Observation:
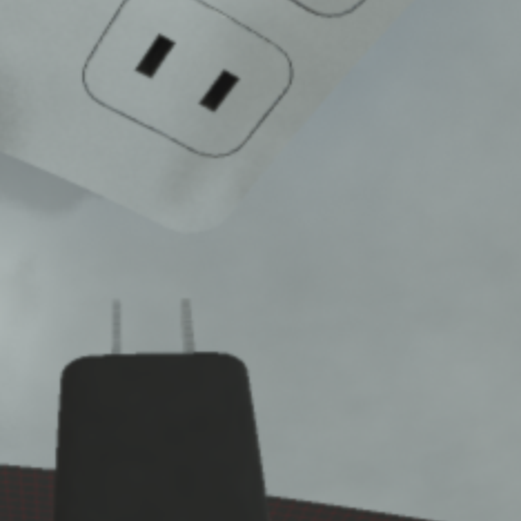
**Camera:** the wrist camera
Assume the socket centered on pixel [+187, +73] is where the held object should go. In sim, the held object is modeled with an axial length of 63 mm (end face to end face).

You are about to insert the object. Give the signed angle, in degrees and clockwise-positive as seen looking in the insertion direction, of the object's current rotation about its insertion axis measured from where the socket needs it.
-30°
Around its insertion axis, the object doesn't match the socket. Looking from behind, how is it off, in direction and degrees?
Counter-clockwise by 30°
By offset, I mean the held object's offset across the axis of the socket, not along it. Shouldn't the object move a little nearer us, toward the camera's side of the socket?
Yes
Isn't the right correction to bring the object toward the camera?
Yes
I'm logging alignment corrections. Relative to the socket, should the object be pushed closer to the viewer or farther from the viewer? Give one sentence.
It should be pushed closer to the viewer.
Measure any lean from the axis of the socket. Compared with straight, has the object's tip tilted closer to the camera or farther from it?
Closer to the camera.
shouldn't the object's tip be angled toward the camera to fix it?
no
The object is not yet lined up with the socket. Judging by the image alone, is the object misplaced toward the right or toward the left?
Toward the left
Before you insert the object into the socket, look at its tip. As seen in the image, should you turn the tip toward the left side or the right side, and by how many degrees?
The right side, 4 degrees
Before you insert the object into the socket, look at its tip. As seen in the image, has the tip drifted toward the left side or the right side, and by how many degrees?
The left side, 4 degrees
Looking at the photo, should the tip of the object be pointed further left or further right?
It should be pointed further right.
